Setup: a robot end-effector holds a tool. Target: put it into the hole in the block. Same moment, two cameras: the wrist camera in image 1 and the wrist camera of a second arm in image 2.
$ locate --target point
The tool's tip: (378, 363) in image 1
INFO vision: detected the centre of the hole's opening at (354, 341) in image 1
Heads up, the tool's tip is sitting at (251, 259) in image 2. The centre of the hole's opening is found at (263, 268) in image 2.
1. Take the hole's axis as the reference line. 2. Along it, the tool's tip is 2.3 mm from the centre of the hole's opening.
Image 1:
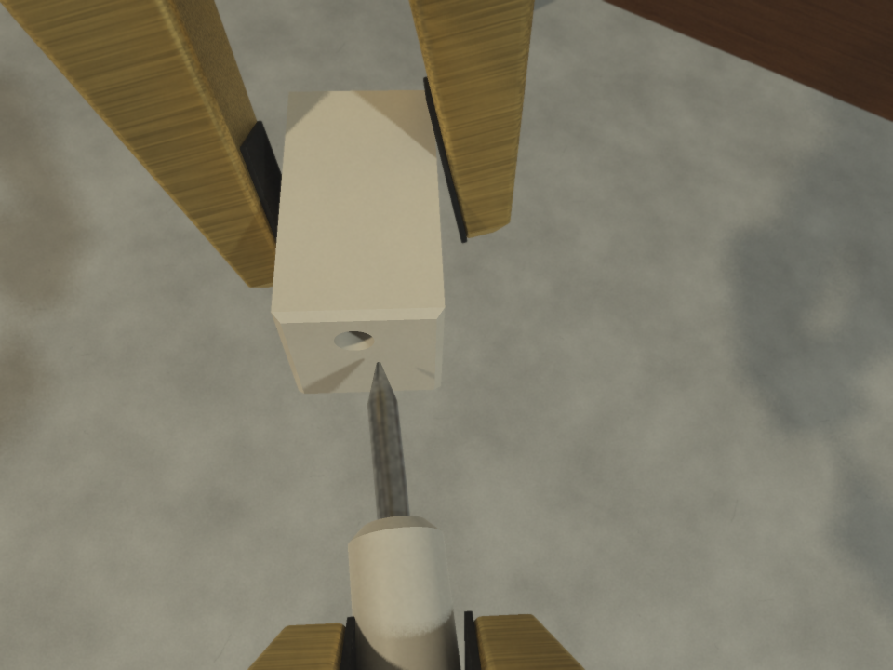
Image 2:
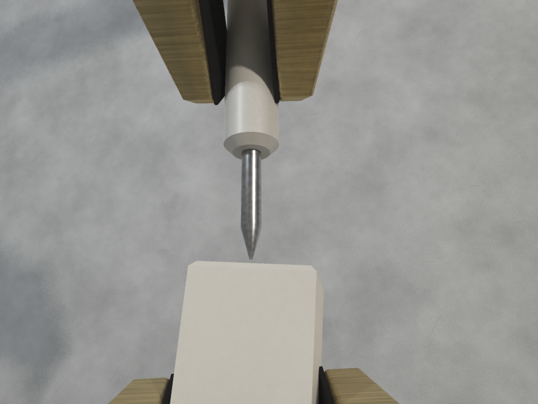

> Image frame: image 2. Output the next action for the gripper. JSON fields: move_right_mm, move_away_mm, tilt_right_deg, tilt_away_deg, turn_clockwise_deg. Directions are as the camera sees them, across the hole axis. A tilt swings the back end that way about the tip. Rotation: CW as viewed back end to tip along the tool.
{"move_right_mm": 2.8, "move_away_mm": -3.4, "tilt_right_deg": 5, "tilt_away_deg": -1, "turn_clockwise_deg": 0}
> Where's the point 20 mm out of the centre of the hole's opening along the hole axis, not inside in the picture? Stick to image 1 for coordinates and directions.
(352, 472)
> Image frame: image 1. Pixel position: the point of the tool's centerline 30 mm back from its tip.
(398, 568)
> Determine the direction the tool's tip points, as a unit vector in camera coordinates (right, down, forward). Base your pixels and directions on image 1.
[-0.13, -0.87, 0.48]
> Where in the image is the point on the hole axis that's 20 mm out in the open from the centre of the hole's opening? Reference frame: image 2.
(270, 175)
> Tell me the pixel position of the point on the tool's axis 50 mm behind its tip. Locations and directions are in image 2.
(251, 58)
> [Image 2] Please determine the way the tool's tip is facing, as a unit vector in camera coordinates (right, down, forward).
[0.01, 0.94, -0.33]
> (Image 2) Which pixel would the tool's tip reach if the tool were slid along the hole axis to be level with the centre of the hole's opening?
(250, 270)
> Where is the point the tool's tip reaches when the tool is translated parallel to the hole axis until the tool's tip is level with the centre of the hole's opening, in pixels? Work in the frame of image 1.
(378, 349)
